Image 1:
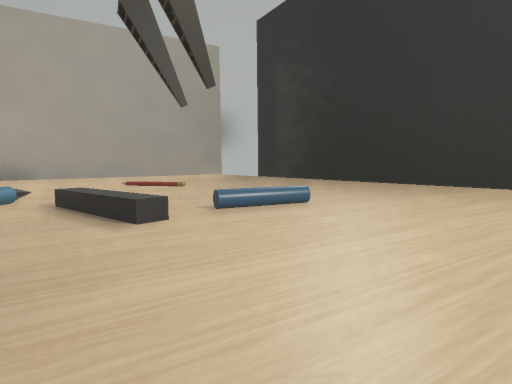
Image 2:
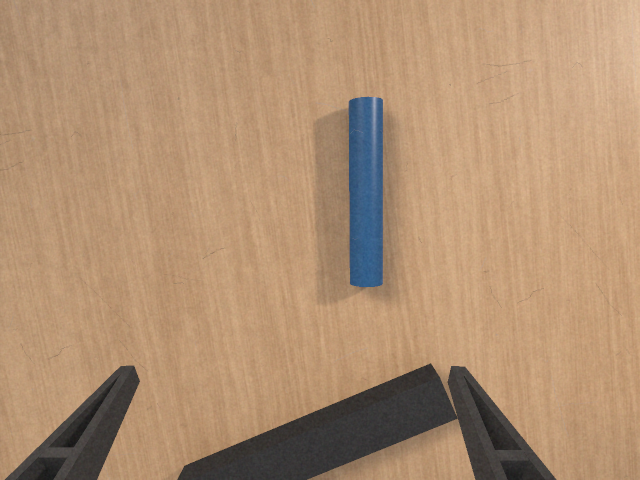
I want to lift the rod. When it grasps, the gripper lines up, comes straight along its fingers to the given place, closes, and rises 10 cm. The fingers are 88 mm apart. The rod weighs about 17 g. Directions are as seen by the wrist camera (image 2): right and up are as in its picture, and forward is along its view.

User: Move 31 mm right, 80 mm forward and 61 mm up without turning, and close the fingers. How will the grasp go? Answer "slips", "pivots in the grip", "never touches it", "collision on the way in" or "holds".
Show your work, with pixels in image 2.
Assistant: Open fingertips: [277, 193] and [457, 191]
Their height above the table: 9 mm
Way in: clear.
The fingers overlap it by 10 mm from their tips.
Width at the pads: 15 mm
Once gripped, the pads press on it head-on.
Weight: about 17 g
Center of mass: [366, 194]
The pads can hold that.
Answer: holds

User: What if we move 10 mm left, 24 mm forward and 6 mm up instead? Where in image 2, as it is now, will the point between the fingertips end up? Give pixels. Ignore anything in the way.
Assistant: [269, 332]

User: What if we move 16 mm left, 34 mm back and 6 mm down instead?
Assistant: [198, 465]

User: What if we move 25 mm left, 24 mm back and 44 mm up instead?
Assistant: [169, 212]
